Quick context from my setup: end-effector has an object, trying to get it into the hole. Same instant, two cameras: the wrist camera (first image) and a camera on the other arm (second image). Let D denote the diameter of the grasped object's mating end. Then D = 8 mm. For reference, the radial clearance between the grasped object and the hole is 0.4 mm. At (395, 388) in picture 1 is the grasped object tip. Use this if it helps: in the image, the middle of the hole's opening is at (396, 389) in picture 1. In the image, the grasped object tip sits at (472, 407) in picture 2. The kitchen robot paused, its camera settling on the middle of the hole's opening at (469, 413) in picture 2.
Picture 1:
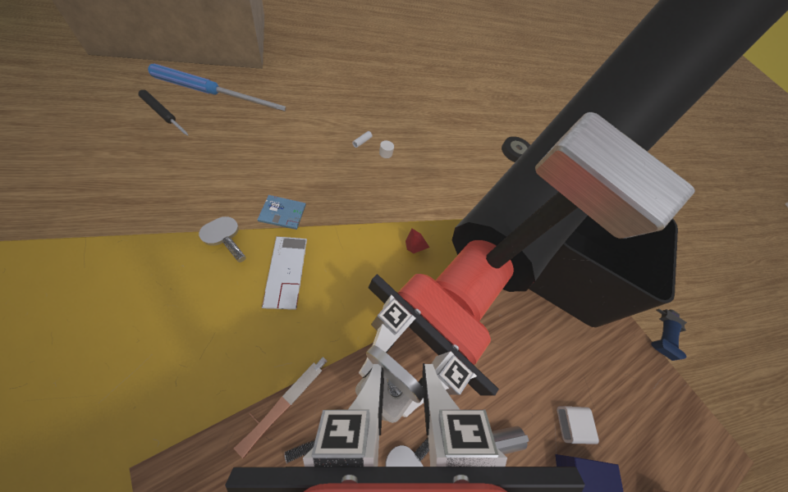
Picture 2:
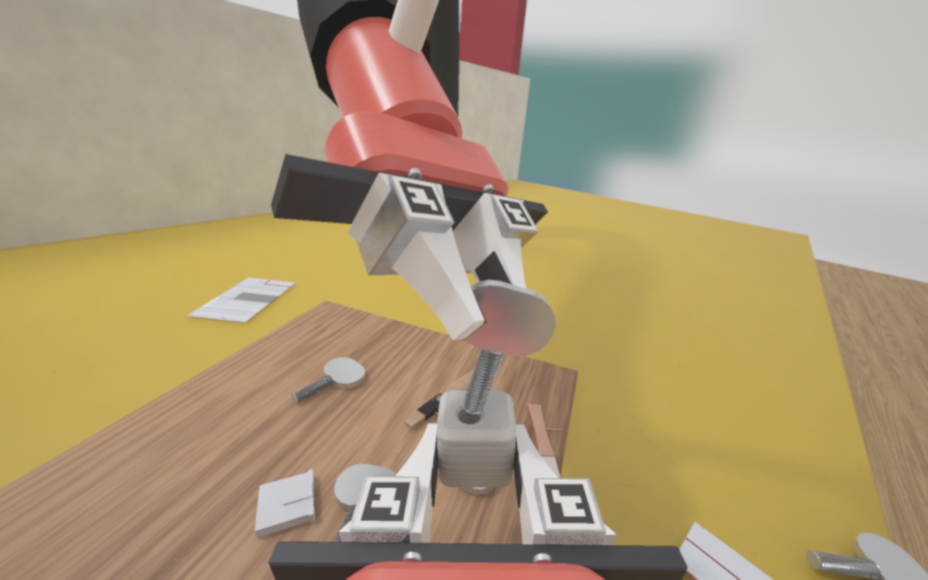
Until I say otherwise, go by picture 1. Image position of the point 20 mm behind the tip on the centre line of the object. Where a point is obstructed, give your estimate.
(395, 381)
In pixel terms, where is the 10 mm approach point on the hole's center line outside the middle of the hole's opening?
(400, 388)
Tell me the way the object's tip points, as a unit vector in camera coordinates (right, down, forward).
[0.00, 0.57, 0.82]
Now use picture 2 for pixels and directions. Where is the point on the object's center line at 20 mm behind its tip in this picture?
(488, 363)
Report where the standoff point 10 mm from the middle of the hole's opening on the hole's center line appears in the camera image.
(469, 392)
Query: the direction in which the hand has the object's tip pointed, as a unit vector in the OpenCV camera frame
[-0.28, 0.89, 0.37]
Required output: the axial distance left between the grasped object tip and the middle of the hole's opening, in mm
2 mm
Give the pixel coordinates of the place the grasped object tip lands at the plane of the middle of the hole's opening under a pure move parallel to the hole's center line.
(472, 412)
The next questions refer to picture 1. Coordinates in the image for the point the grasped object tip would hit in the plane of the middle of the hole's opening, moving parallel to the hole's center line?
(394, 388)
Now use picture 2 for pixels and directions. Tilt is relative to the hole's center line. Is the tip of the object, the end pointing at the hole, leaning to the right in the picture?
No
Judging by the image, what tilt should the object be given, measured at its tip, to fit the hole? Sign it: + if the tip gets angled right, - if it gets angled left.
16°
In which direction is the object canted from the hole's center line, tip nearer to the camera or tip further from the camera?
Nearer
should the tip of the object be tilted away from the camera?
yes
